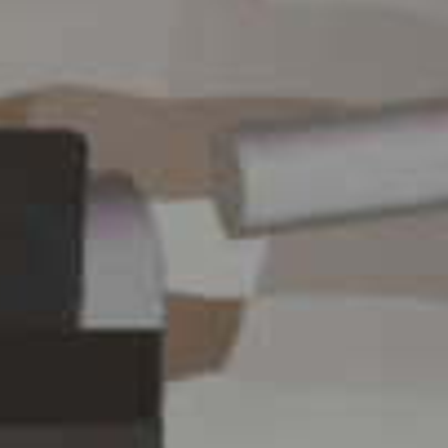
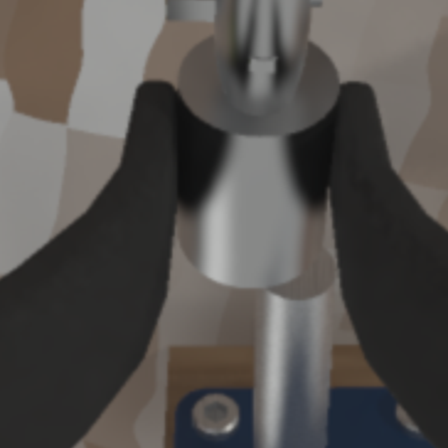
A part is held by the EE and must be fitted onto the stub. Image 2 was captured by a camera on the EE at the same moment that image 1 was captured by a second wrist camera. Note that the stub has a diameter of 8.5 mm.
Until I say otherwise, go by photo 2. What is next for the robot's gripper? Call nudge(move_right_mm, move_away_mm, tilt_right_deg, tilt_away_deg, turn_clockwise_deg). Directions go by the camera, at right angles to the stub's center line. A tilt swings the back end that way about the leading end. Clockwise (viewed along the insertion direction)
nudge(4.8, 2.4, -2, 3, 0)
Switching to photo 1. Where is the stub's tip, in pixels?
[226, 181]
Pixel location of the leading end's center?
[131, 271]
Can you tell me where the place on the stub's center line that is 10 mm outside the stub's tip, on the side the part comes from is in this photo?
[94, 199]
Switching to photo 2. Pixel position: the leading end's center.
[250, 230]
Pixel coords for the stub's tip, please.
[296, 268]
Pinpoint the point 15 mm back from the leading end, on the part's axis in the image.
[256, 123]
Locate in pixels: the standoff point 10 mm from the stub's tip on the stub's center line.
[299, 199]
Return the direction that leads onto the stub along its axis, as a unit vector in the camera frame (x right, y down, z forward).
[-0.01, 0.85, 0.53]
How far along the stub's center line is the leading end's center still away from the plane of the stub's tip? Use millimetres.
7.9 mm
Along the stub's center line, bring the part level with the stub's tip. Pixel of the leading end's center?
[249, 284]
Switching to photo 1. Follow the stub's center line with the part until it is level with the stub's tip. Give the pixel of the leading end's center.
[236, 256]
